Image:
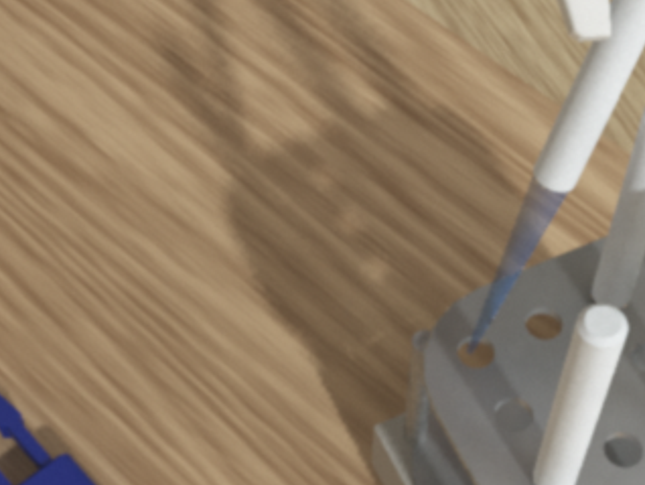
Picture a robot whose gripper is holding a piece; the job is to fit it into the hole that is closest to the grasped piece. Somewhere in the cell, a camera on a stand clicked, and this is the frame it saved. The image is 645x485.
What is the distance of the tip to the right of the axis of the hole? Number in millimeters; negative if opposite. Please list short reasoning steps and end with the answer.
Tip at [469, 351], hole at [476, 351]
Gap along the axis ≈ 1.1 mm
Pushed straight in, it lands at [468, 354]
Its miss has a component of 6.7 px left
Scale that way ≈ 5.32 px/mm
Offset = 6.7 / 5.32 = 1.3 mm
So: -1.3
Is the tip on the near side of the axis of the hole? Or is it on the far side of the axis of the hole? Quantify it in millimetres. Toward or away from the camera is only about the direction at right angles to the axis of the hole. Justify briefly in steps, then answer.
Tip at [469, 351], hole at [476, 351]
Gap along the axis ≈ 1.1 mm
Pushed straight in, it lands at [468, 354]
Its miss has a component of 4.0 px to the near side
Scale that way ≈ 4.6 px/mm
Offset = 4.0 / 4.6 = 0.9 mm
So: Near side, 0.9 mm
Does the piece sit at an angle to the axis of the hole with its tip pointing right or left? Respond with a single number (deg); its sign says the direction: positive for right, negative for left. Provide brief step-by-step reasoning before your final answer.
Tip at [469, 351]
50 mm back along its center line: [567, 148]
If it were straight, that would be at [495, 196]
The difference has a component of 64.6 px right
At about 6.24 px/mm, that's 64.6 / 6.24 = 10.4 mm
Its tail end leans asin(10.4 / 50) = 12° that way, so its tip points left
So: -12
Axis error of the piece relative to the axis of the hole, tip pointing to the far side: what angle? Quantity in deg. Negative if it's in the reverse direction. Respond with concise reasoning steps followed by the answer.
Tip at [469, 351]
50 mm back along its center line: [567, 148]
If it were straight, that would be at [495, 196]
The difference has a component of 71.2 px to the far side
At about 4.96 px/mm, that's 71.2 / 4.96 = 14.4 mm
Its tail end leans asin(14.4 / 50) = 17° that way, so its tip points to the near side
So: -17
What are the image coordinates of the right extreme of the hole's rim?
[494, 355]
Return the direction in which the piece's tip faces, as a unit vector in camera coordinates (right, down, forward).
[-0.26, 0.70, 0.67]
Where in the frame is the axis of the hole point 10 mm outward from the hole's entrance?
[480, 324]
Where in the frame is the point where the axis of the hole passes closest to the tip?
[476, 348]
